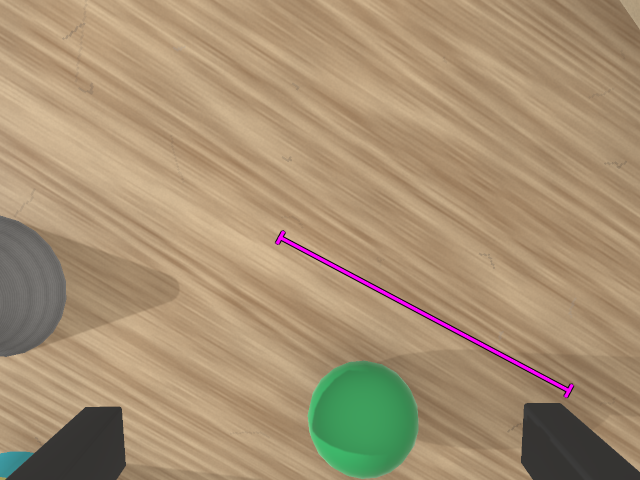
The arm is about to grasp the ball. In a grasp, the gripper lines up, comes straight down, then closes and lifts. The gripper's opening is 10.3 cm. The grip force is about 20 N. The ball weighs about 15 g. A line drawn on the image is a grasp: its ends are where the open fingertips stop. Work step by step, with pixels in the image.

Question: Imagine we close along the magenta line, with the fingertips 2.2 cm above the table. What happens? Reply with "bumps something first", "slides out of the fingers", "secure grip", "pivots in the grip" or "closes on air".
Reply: Open fingertips: (280, 237) and (568, 390)
Way in: clear.
Between the pads: nothing. They close 1.5 cm to the side of it.
Answer: closes on air
